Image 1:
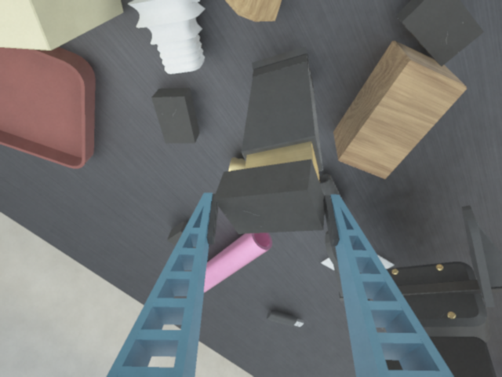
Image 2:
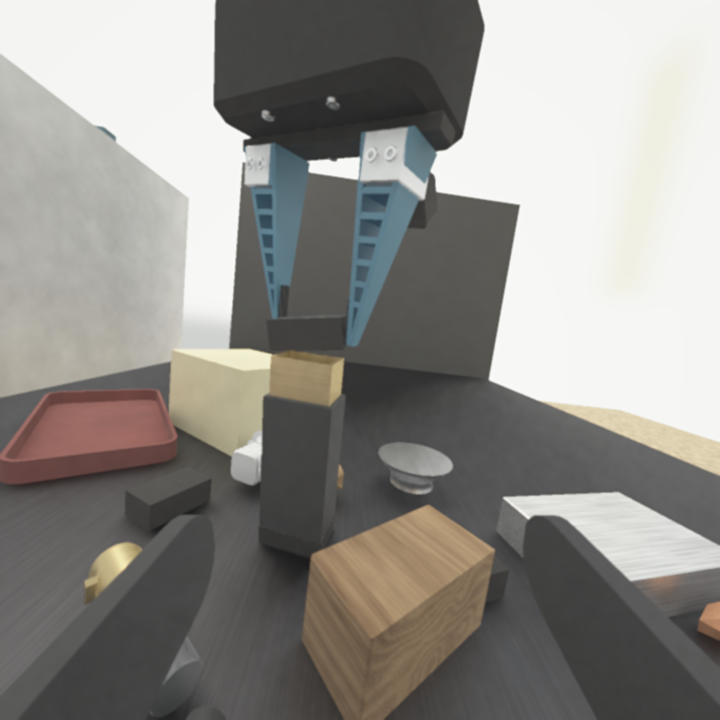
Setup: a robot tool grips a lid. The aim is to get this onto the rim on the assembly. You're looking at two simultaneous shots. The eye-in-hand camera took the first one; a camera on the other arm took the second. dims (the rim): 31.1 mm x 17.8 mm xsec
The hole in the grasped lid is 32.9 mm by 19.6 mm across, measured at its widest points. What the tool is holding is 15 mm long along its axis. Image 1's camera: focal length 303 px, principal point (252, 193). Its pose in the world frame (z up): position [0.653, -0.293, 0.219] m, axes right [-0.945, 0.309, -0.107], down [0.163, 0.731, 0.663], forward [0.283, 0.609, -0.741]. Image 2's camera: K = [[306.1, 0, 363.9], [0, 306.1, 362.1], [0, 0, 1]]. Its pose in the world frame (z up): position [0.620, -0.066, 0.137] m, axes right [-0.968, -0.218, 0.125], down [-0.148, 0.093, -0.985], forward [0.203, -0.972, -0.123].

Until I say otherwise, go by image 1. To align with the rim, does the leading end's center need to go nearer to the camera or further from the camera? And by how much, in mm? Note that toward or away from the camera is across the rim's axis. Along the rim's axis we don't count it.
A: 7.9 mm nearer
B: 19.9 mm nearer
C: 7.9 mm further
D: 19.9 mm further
C
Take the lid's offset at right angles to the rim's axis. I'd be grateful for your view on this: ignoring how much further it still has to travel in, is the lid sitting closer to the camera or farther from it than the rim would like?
closer
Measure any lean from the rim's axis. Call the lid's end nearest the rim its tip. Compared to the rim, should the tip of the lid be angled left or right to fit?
Left.
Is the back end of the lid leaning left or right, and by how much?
Left, 8°
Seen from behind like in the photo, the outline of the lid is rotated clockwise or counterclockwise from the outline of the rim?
counterclockwise
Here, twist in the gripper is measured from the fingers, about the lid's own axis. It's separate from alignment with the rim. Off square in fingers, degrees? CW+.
-23°
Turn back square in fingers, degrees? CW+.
+23°
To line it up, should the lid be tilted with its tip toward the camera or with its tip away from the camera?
Tilt it 2° with its tip away from the camera.
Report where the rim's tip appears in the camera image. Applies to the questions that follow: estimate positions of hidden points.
(282, 191)
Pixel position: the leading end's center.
(274, 185)
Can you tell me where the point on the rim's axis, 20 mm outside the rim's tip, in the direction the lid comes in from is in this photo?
(282, 228)
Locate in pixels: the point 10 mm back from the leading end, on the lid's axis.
(270, 204)
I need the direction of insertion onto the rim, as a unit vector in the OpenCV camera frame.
[0.07, -0.74, 0.67]
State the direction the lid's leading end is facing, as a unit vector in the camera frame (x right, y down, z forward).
[0.21, -0.76, 0.62]
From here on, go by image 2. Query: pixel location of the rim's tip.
(308, 357)
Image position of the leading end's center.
(313, 346)
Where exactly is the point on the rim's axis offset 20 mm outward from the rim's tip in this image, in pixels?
(310, 316)
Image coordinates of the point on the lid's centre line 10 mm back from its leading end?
(312, 327)
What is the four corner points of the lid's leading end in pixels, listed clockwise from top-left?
(269, 351), (289, 344), (353, 343), (342, 350)
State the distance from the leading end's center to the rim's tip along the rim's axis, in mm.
3.7 mm
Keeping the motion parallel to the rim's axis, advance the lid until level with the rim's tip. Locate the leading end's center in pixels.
(313, 353)
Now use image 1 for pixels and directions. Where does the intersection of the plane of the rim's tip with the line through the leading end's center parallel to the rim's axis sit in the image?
(275, 179)
